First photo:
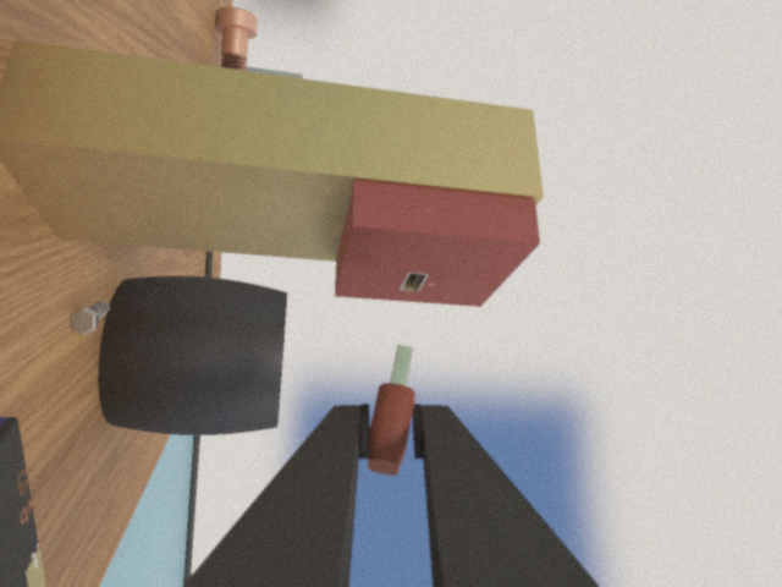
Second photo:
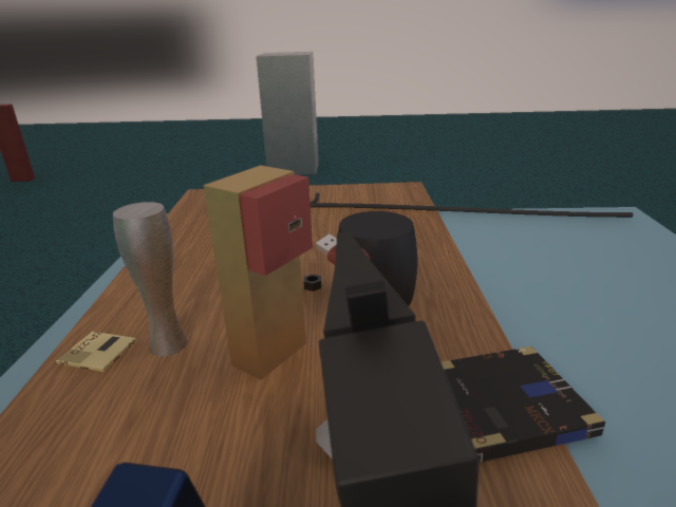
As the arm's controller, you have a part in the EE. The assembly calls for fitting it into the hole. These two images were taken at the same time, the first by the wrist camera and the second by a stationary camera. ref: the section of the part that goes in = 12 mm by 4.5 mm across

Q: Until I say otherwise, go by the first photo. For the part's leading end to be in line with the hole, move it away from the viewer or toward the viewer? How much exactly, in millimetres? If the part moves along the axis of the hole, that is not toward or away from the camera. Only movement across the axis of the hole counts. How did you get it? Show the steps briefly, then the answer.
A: The first photo: tip at (404, 355), hole at (413, 282)
The second photo: tip at (322, 240), hole at (295, 224)
Let g be the gap along the axis, d the offset away from the first photo's camera, and s the offset to the right in the first photo
s ≈ -2.8 mm
In the first photo it looks 20.2 mm out along the axis: 0.92 g + 0.4 d = 20.2
In the second photo it looks 5.4 mm across the axis (down is positive): -0.66 d - 0.75 s = 5.4
Solving: g = 24.1 mm, d = -5.0 mm
=> away, 5.0 mm

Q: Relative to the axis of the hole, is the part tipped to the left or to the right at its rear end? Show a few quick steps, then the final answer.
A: Tip at (404, 355)
30 mm back along its center line: (383, 462)
If it were straight, that would be at (405, 467)
The difference has a component of 21.6 px to the left
At about 3.92 px/mm, that's 21.6 / 3.92 = 5.5 mm
Its rear end leans asin(5.5 / 30) = 11° that way, so its tip points to the right
=> left

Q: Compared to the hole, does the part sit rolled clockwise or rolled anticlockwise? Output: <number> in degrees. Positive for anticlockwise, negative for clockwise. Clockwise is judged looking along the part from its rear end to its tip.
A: 11

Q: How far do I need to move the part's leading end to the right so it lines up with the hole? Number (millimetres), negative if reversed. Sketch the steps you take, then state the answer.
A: Tip at (404, 355), hole at (413, 282)
Gap along the axis ≈ 24.2 mm
Pushed straight in, it lands at (404, 275)
Its miss has a component of 9.5 px to the left
Scale that way ≈ 3.35 px/mm
Offset = 9.5 / 3.35 = 2.8 mm
=> 2.8

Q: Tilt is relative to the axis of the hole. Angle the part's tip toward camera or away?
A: toward

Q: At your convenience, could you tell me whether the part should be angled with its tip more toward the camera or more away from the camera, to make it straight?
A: Toward
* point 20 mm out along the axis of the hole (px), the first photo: (414, 345)
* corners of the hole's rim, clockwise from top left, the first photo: (409, 273), (427, 274), (417, 290), (401, 289)
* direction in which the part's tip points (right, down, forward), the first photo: [0.19, -0.84, 0.50]
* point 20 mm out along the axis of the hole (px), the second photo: (320, 231)
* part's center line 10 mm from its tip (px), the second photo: (334, 248)
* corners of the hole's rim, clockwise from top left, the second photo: (288, 224), (301, 217), (301, 225), (289, 232)
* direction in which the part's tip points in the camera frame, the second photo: [-0.74, -0.45, 0.50]
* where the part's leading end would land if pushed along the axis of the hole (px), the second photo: (291, 232)
